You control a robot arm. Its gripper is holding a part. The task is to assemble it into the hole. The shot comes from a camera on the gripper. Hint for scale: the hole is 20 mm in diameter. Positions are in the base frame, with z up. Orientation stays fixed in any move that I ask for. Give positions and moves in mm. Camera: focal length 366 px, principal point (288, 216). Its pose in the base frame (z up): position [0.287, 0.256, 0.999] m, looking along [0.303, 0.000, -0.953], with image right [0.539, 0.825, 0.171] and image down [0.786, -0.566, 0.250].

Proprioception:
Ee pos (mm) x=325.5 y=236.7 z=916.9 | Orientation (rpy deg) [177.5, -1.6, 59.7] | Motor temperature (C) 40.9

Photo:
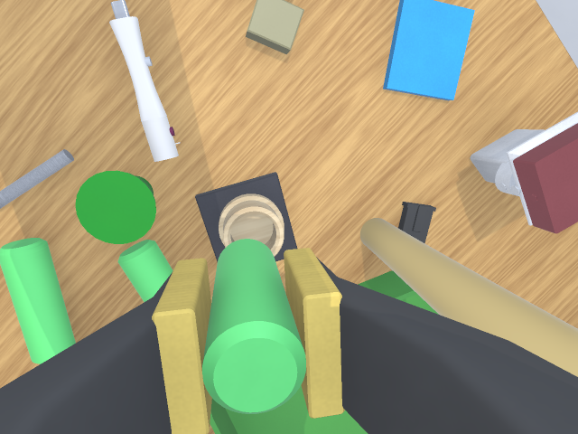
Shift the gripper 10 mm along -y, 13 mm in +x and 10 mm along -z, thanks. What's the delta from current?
x=13.0 y=-10.0 z=-10.0
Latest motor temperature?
40.9 C
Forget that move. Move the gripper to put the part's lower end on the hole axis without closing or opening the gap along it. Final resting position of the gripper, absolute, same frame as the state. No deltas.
x=332.3 y=239.2 z=916.9
